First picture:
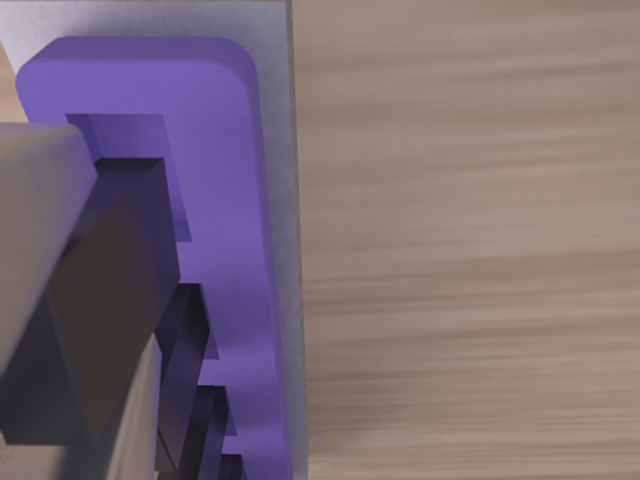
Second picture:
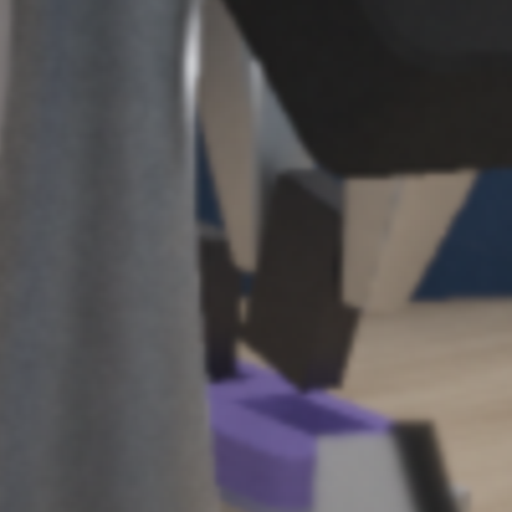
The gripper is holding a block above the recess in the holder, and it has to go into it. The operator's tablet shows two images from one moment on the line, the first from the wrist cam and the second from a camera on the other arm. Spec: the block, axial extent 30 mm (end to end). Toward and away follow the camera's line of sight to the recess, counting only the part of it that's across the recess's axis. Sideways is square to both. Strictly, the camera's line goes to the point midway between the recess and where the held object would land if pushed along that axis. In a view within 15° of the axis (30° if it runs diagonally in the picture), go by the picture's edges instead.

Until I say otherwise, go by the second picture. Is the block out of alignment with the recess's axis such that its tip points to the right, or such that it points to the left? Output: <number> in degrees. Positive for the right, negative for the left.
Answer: -9
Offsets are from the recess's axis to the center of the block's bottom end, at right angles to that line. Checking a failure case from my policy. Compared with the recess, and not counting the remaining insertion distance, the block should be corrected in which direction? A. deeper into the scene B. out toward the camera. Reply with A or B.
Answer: A
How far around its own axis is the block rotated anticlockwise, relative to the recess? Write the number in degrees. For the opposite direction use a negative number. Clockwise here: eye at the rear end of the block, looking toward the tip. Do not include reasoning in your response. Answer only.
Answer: 0
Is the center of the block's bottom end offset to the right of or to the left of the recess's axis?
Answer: left
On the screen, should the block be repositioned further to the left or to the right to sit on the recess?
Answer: It should be repositioned further to the right.
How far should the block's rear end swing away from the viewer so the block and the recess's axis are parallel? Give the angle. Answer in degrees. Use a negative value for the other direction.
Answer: 12
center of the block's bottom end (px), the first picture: [144, 220]
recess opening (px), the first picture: [135, 184]
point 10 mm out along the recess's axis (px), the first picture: [112, 228]
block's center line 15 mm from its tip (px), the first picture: [98, 276]
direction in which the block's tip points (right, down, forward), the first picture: [0.01, -0.44, 0.90]
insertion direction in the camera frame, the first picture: [0.02, -0.66, 0.75]
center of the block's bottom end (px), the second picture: [288, 365]
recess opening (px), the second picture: [303, 414]
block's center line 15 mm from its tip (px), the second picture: [310, 280]
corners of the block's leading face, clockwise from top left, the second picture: [237, 341], [277, 336], [341, 389], [300, 395]
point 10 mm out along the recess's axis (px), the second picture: [308, 353]
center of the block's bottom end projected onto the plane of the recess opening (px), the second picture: [284, 416]
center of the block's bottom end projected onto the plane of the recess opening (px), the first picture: [160, 184]
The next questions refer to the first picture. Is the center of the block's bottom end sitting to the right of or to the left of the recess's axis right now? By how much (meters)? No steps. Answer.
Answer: right, 0.003 m
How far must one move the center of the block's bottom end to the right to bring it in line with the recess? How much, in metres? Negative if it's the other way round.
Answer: -0.003
